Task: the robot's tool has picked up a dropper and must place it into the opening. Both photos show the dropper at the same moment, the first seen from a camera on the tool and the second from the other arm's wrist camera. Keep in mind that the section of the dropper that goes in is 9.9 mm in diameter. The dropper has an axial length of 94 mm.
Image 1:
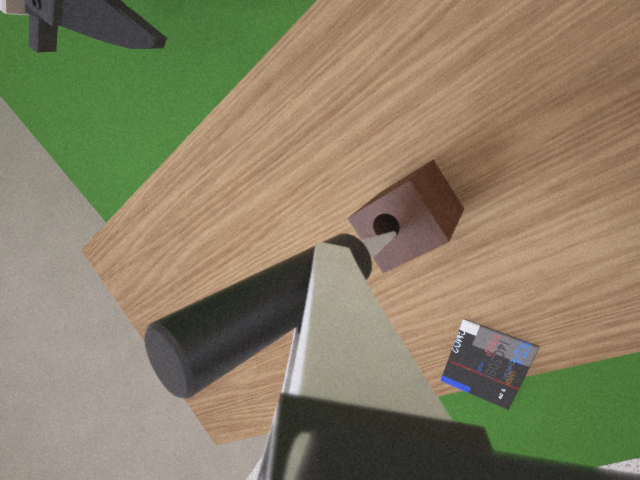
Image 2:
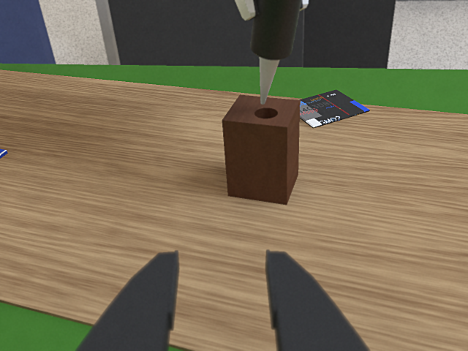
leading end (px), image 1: [393, 234]
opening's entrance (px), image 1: [386, 226]
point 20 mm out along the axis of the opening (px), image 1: [368, 245]
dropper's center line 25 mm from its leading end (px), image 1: [355, 255]
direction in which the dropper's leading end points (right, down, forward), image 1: [0.64, -0.30, 0.71]
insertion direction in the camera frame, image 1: [0.44, -0.35, 0.83]
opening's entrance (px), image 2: [266, 113]
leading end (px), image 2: [262, 103]
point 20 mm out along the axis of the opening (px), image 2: [265, 71]
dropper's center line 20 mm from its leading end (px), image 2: [268, 66]
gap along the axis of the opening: 3.2 mm
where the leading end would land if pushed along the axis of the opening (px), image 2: [262, 109]
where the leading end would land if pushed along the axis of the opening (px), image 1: [396, 231]
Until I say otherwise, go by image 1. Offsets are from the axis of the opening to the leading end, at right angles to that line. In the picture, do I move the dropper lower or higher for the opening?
Move it higher in the picture.
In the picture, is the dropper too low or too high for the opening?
It's too low in the picture.
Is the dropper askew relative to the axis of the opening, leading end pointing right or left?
right
